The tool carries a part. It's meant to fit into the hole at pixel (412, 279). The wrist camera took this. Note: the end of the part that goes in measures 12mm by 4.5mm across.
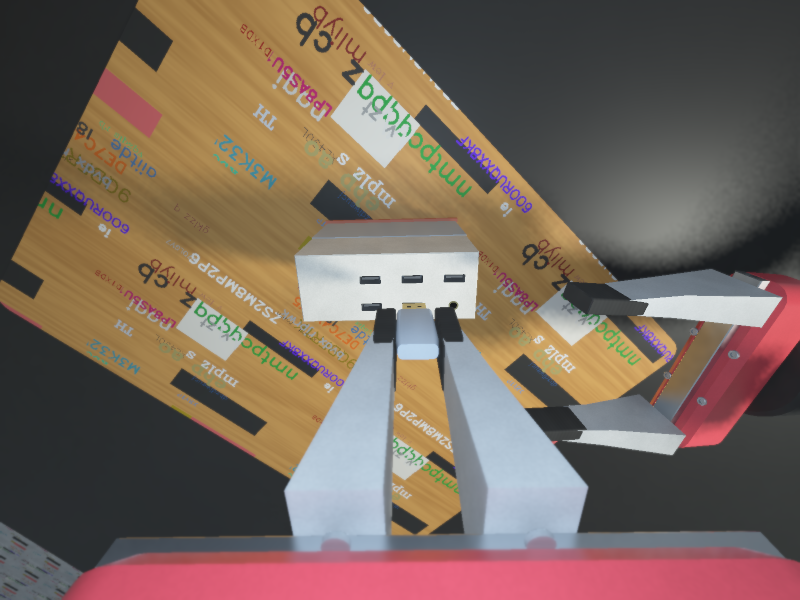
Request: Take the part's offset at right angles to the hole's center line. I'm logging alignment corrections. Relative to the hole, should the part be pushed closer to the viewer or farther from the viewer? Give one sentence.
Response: It should be pushed closer to the viewer.

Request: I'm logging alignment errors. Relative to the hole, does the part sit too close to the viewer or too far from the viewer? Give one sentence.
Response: It sits too far from the viewer.

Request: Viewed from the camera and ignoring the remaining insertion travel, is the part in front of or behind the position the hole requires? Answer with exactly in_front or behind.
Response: behind

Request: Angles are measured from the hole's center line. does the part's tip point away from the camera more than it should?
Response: yes

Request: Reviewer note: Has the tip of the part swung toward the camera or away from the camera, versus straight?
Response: The tip has swung 4° away from the camera.

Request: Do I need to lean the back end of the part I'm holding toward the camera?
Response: No.
